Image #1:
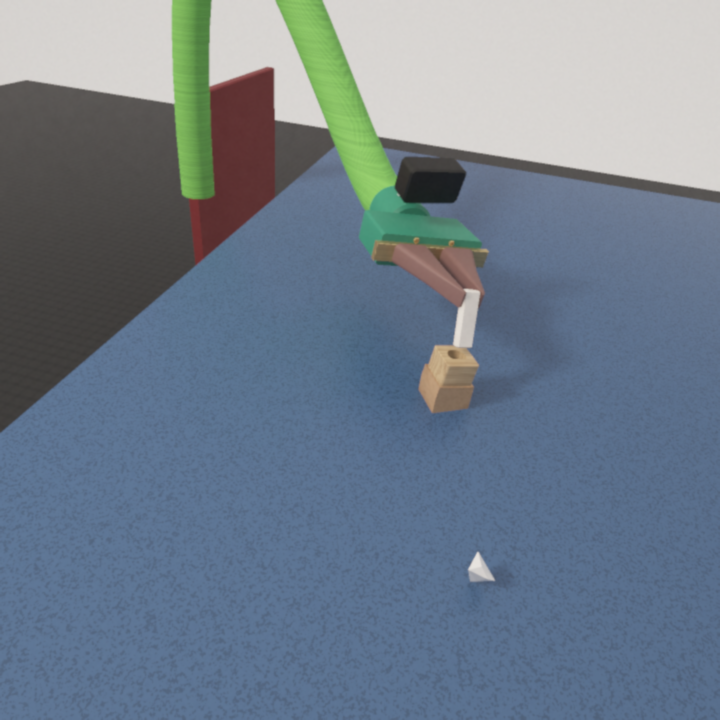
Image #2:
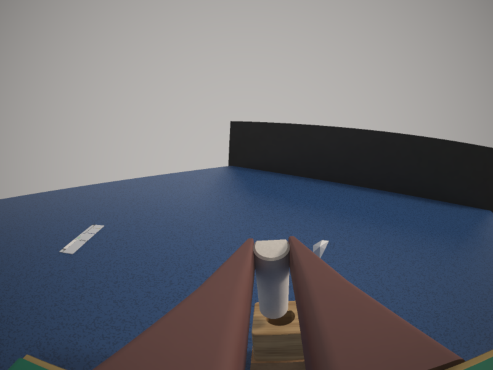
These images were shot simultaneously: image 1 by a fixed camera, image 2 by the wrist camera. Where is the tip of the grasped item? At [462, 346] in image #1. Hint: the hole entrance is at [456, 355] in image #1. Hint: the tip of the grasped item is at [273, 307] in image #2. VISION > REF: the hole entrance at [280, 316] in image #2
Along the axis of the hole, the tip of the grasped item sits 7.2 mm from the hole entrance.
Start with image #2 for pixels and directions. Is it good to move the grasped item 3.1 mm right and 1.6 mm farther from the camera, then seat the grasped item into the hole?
No. Tilt the grasped item's tail end 20° farther from the camera, pivoting on its leading end. Then make that move, and slide it straight in.
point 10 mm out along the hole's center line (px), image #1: [460, 344]
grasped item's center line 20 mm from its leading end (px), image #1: [466, 321]
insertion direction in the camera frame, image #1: [-0.21, 0.80, 0.56]
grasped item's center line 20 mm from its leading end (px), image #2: [272, 284]
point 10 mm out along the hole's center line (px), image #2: [279, 301]
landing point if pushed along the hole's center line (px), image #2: [274, 318]
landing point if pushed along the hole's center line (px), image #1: [459, 354]

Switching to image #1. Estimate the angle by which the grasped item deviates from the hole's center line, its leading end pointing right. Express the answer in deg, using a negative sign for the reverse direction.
12

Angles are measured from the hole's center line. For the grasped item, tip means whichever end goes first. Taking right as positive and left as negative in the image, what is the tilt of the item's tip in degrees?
12°
